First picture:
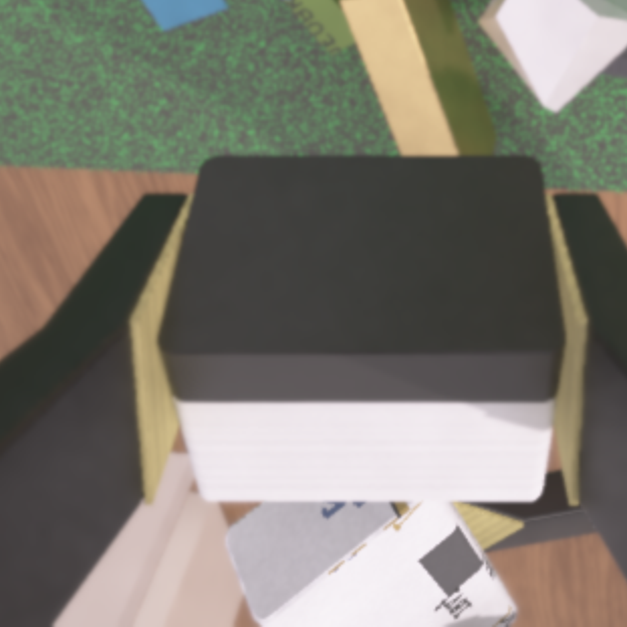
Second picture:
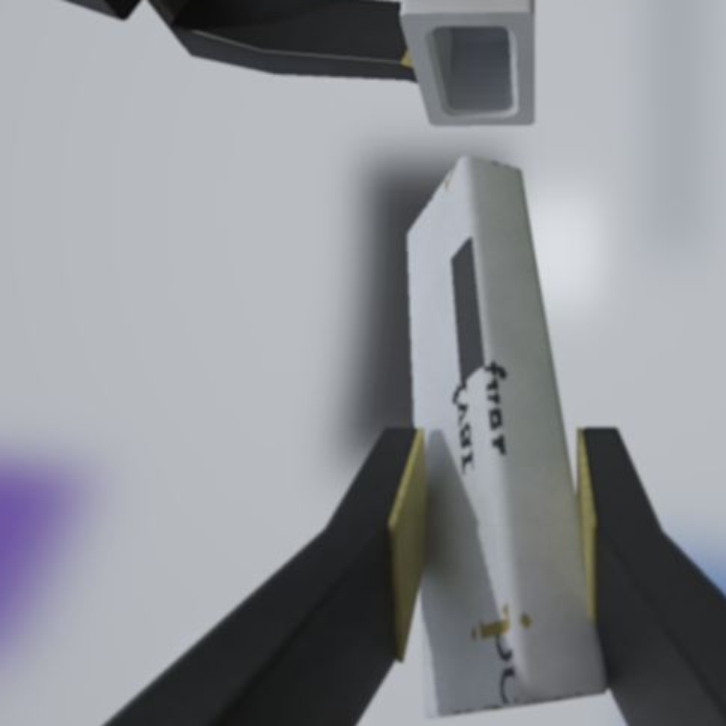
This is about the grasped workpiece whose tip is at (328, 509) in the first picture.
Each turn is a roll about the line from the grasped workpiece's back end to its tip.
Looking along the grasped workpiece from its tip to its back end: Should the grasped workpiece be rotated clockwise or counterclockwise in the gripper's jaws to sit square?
clockwise
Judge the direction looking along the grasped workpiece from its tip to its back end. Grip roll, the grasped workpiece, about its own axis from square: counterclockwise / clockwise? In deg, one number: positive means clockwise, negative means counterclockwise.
-30
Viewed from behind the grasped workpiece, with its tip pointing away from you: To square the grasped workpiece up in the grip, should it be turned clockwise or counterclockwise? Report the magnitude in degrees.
30° counterclockwise
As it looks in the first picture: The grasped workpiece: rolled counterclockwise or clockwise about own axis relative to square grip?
counterclockwise
